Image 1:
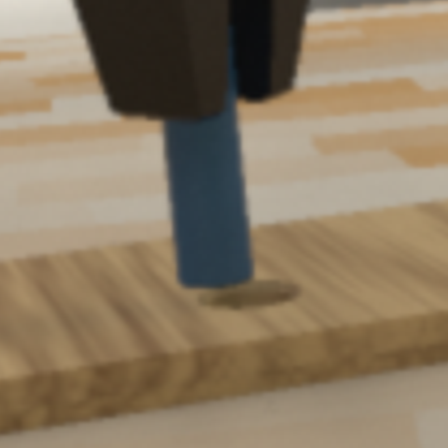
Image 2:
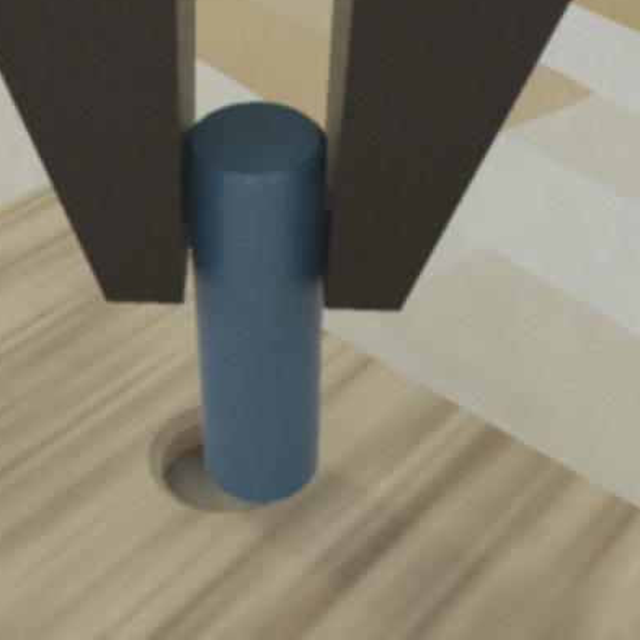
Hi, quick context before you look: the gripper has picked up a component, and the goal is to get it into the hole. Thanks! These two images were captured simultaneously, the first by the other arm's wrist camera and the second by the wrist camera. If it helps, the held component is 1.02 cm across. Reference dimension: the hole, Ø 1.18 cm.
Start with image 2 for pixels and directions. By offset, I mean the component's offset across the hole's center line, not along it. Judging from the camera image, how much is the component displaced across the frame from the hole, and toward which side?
3.4 mm toward the right

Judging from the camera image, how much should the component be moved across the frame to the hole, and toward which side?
3.4 mm toward the left

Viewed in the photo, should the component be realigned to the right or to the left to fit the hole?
Left

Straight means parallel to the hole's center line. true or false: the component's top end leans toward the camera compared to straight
true

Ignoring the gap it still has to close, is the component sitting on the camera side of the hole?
Yes

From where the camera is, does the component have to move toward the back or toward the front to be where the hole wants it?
back

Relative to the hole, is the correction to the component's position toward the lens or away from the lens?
Away from the lens

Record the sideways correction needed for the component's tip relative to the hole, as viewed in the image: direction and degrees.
Left, 2°

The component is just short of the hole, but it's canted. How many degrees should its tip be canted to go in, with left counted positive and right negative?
+2°
